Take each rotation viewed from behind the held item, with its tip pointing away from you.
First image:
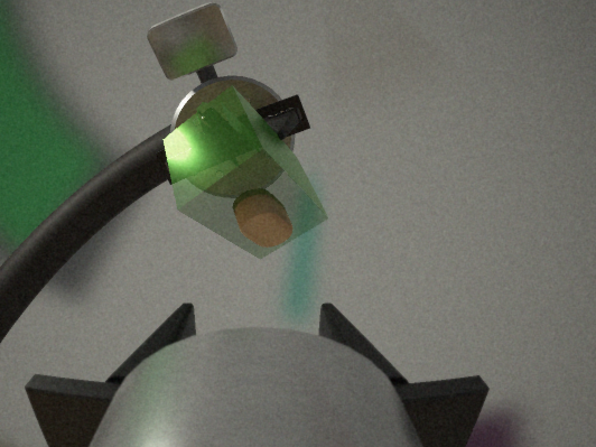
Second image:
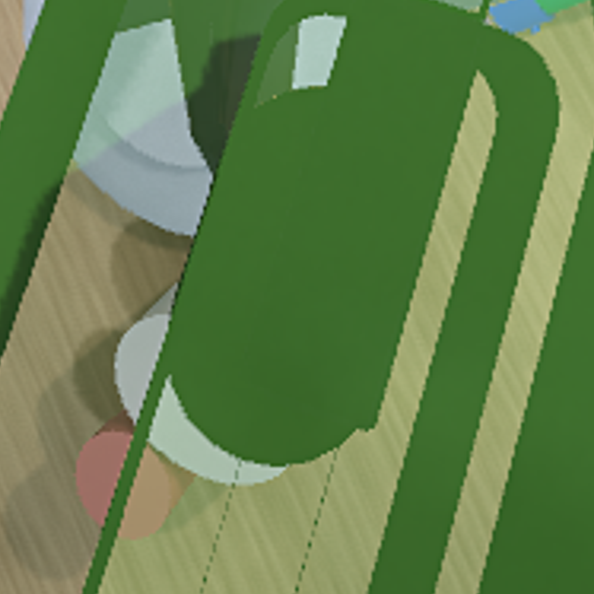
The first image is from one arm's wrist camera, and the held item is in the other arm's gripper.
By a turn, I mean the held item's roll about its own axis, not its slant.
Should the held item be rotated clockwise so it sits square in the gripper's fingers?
No
